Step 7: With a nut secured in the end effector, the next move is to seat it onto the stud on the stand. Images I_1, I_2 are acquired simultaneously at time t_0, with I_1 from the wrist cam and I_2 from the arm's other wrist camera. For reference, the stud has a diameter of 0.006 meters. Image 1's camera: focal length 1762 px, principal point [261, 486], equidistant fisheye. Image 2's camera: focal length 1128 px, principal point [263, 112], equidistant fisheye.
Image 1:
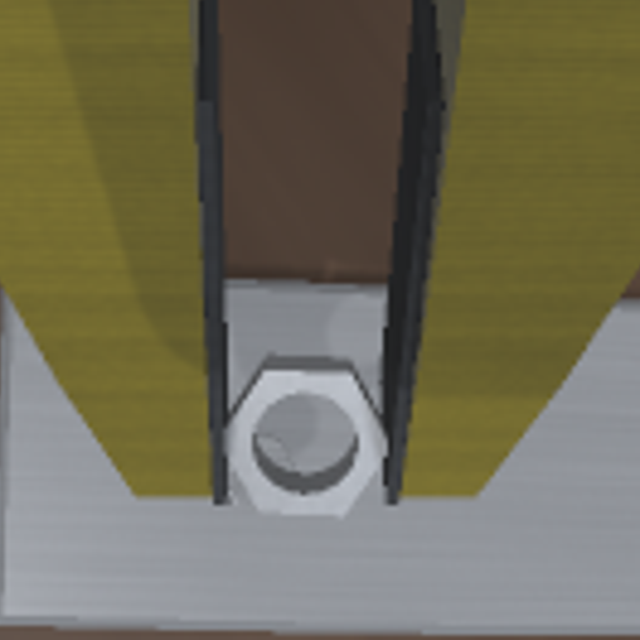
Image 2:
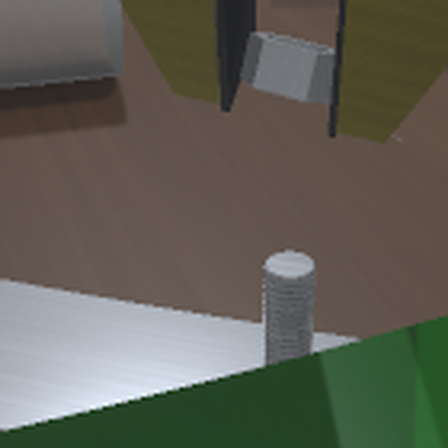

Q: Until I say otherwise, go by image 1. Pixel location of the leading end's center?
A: [305, 424]
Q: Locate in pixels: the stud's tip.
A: [257, 468]
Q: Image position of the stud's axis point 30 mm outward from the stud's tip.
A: [324, 456]
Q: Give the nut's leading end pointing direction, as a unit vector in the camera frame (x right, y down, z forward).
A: [0.03, -0.28, 0.96]
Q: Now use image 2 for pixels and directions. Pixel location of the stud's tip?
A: [289, 263]
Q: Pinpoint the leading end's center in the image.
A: [287, 91]
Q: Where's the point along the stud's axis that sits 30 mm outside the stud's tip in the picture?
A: [294, 15]
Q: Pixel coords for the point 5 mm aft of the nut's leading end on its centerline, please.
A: [299, 44]
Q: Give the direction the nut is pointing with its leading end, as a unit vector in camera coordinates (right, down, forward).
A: [-0.23, 0.96, 0.15]
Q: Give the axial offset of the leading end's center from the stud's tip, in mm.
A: 22.5
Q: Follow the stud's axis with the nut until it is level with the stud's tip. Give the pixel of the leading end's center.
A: [285, 274]
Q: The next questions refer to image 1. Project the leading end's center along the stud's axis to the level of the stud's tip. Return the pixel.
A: [258, 438]
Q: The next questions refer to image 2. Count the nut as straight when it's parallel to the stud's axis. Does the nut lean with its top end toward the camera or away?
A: away
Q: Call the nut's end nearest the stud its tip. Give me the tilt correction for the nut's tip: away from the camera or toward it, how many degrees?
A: Away from the camera, 15°
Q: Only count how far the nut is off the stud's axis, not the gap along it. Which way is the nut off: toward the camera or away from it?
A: Toward the camera, 2.4 mm.
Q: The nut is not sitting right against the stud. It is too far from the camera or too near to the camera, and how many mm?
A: Too near to the camera, by 2.4 mm.
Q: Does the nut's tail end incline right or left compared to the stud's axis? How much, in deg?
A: 13 degrees right
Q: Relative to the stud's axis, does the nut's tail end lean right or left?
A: Right
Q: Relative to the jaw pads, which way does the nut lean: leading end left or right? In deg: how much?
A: 1 degree left
